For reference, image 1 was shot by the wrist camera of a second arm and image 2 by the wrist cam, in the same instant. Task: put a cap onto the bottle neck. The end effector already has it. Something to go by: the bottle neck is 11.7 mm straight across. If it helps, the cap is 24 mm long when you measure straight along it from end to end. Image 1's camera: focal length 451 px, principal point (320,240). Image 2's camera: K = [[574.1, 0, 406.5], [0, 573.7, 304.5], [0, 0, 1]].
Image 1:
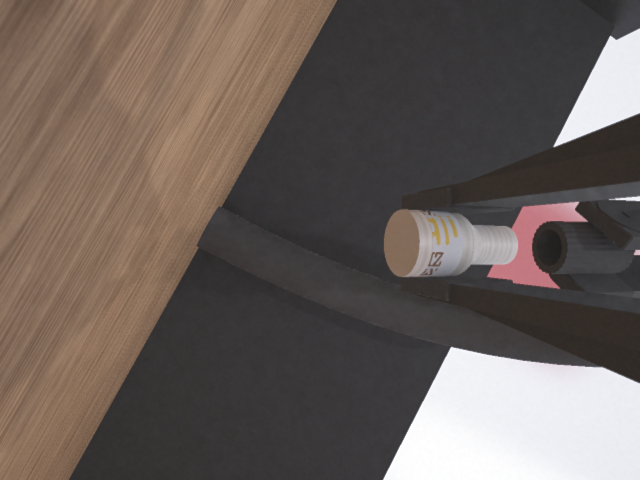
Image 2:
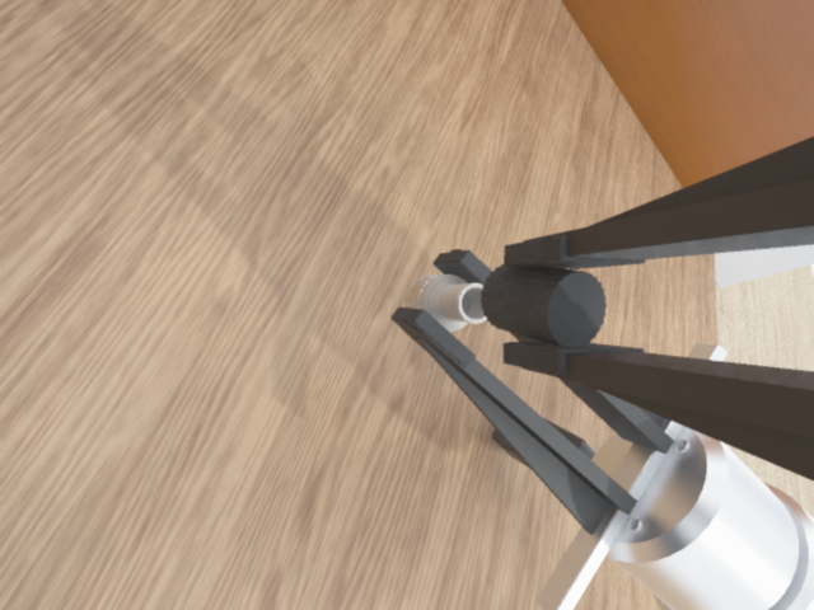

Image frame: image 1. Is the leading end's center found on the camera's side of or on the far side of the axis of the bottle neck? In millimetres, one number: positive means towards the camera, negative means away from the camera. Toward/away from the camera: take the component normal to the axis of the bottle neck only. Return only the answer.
-2

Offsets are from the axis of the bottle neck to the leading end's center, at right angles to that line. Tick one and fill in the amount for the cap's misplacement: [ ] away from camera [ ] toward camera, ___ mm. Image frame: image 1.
Away from camera, 2 mm

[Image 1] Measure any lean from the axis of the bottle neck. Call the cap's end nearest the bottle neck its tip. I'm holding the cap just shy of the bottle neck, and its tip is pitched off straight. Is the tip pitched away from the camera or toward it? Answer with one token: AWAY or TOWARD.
AWAY

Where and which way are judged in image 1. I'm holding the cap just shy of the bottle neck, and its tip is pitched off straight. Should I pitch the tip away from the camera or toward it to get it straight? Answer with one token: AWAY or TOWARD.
TOWARD

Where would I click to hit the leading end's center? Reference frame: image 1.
(548,247)

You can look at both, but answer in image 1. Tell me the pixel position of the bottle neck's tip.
(503,245)

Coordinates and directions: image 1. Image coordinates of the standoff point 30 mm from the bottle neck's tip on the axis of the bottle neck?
(575,246)

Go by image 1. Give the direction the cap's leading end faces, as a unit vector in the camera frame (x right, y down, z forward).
[-0.98, -0.01, -0.18]

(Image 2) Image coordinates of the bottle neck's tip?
(476,303)

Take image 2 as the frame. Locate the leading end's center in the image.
(508,296)

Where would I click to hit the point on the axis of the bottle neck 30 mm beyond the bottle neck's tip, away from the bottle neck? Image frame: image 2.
(533,303)

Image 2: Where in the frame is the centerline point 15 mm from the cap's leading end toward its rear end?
(548,304)

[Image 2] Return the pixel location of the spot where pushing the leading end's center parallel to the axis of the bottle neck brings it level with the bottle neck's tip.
(471,297)

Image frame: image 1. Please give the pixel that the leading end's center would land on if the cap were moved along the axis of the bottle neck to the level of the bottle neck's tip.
(498,246)

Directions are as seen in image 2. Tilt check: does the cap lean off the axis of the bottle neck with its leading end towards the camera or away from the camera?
towards
